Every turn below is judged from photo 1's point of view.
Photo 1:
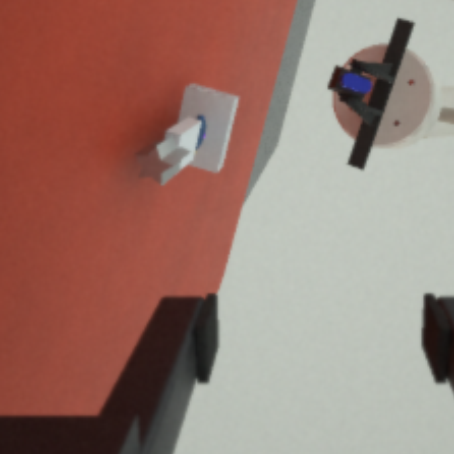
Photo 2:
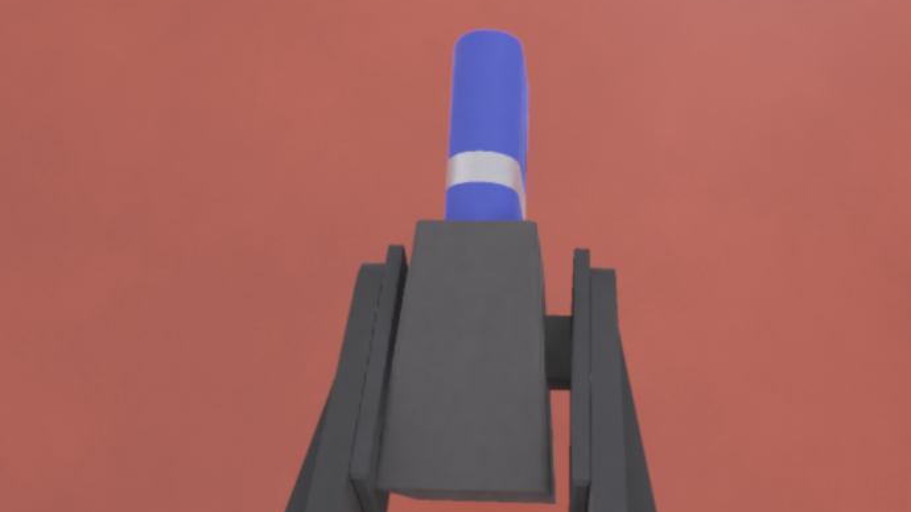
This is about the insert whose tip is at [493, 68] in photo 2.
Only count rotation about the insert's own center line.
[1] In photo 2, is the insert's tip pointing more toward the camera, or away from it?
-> away
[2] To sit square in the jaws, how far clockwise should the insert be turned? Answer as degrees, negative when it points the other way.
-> -2
